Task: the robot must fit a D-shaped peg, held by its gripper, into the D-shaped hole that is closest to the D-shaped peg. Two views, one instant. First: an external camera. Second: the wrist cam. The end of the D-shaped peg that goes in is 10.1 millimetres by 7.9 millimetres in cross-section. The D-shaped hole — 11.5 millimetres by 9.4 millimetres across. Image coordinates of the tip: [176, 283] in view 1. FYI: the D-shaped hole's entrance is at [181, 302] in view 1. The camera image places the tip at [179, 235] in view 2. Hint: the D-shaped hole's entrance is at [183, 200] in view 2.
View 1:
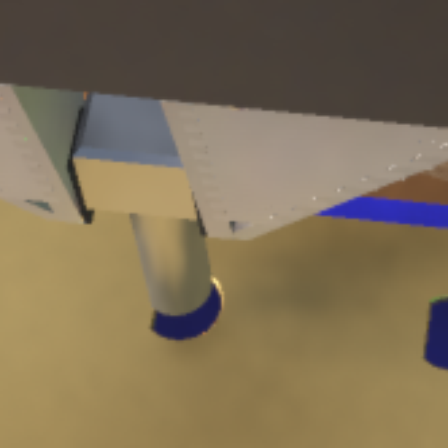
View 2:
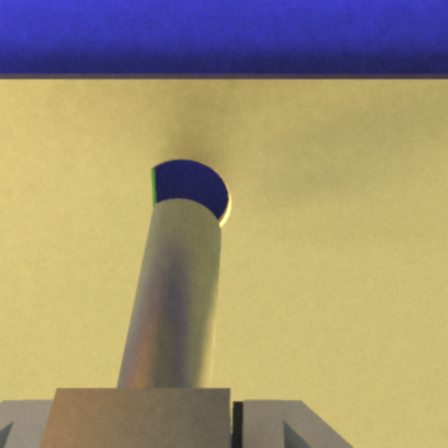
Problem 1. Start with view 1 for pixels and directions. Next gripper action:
It's lined up and straight, so guide it straight in.

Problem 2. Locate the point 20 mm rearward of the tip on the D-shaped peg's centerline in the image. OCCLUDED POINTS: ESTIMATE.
[162, 215]

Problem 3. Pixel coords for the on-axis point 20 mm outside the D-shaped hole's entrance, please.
[168, 238]

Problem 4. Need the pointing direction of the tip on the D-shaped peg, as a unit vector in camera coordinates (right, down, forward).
[0.02, 0.53, 0.85]

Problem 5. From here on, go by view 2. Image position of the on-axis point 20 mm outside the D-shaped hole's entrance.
[169, 298]

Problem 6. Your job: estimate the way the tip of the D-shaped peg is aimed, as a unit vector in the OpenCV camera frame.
[0.00, -0.39, 0.92]

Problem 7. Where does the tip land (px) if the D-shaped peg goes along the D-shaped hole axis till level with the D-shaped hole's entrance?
[183, 203]

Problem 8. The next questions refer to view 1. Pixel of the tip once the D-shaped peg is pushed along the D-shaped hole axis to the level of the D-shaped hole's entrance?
[181, 305]

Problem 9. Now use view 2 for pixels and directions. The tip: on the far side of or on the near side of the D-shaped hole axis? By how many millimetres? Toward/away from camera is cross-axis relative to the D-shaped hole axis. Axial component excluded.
0.4 mm to the far side

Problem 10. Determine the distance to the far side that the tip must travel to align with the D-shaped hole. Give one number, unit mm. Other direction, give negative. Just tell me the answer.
-0.4
